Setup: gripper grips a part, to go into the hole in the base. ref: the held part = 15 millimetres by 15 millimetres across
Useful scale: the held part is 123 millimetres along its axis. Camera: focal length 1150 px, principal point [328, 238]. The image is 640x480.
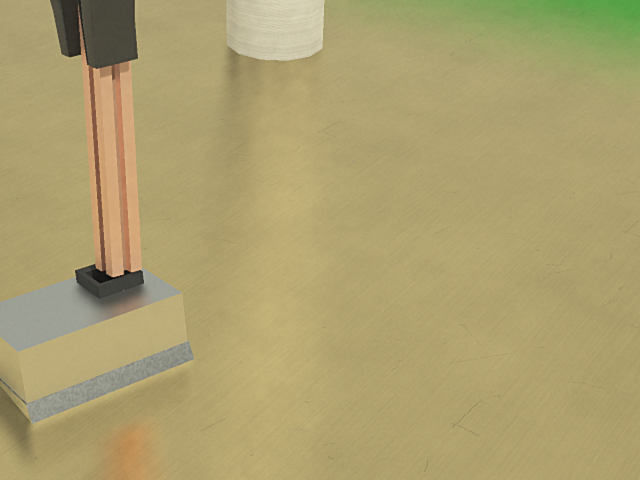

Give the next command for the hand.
Tilt the part's rear end 4 degrees left and 4 degrees to the near side, pivoting on its leading end. Roll it 2 degrees clockwise, as seen from its rear end. Shift the part 5 mm left and 1 mm to the far side. Then guide it straight in.
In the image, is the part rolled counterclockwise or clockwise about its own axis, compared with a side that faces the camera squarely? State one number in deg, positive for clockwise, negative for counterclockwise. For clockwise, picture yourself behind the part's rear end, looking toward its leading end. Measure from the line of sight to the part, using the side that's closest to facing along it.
-29
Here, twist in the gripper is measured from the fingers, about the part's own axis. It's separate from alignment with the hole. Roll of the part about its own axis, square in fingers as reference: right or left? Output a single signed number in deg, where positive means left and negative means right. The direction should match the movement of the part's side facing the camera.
-2
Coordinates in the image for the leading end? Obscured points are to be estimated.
[118, 268]
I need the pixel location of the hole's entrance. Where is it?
[108, 270]
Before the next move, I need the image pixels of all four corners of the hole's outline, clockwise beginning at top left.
[84, 270], [115, 260], [133, 271], [101, 282]
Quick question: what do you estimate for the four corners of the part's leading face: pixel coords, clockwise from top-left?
[95, 267], [124, 260], [141, 269], [112, 277]
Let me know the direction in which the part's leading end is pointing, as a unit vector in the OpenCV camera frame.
[0.00, 0.94, 0.33]
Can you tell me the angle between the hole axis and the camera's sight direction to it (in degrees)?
65
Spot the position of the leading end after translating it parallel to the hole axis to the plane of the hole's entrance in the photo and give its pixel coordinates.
[119, 270]
